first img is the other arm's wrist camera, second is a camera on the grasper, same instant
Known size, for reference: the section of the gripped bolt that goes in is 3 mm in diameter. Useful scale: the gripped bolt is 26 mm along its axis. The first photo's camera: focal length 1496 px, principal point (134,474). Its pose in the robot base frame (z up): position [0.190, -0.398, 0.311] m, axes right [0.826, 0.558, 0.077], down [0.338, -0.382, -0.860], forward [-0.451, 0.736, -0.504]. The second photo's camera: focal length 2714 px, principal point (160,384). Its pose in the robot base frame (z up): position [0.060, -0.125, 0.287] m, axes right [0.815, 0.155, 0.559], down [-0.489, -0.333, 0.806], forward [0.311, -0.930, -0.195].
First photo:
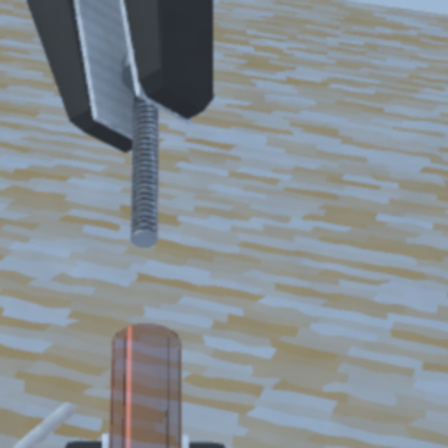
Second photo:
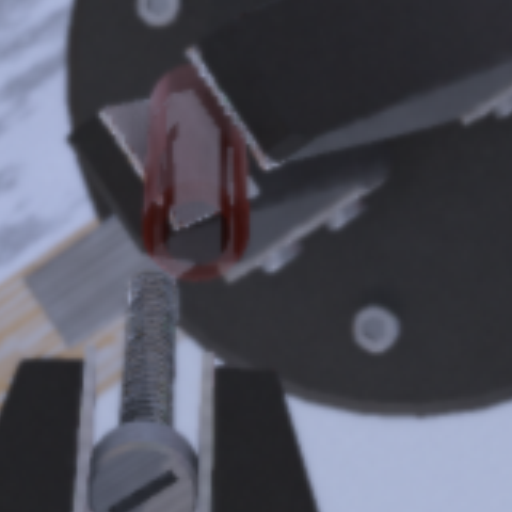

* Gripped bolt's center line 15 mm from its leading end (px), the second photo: (147,400)
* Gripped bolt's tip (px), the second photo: (152,289)
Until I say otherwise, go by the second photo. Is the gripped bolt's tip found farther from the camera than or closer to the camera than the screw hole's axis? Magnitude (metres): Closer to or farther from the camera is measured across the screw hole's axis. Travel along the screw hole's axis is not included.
0.0026 m closer
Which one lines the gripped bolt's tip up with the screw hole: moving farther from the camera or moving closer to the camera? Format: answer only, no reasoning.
Farther
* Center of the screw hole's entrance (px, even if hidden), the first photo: (146,340)
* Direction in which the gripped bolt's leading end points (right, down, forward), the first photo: [-0.01, 0.88, -0.48]
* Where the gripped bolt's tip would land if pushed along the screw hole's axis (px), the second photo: (157,194)
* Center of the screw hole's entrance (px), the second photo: (195,233)
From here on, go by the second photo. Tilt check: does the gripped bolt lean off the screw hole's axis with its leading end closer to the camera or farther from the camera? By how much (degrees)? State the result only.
0 degrees
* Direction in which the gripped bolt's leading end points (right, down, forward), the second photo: [0.02, -0.43, 0.90]
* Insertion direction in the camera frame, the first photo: [-0.01, 0.88, -0.48]
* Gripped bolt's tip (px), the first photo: (144,240)
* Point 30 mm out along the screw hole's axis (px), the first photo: (149,112)
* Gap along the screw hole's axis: 0.0153 m
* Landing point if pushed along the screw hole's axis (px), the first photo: (142,360)
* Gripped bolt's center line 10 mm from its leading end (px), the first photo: (145,168)
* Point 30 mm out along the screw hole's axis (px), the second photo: (193,442)
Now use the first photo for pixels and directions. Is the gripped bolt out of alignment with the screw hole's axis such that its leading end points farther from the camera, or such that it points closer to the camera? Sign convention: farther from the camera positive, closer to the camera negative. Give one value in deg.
0
